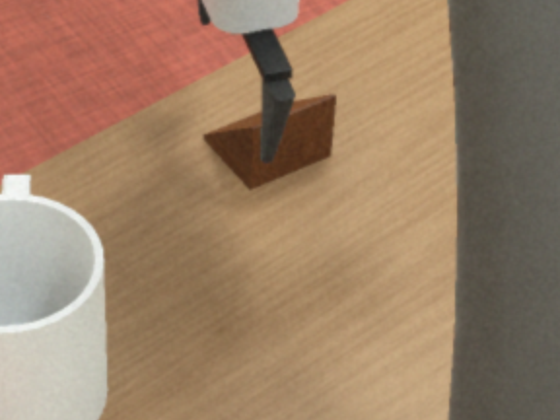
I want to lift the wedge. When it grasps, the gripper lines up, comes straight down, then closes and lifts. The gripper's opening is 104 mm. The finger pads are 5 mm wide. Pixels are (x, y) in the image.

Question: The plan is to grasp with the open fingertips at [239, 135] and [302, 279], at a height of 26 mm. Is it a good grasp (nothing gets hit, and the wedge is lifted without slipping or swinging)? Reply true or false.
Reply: false
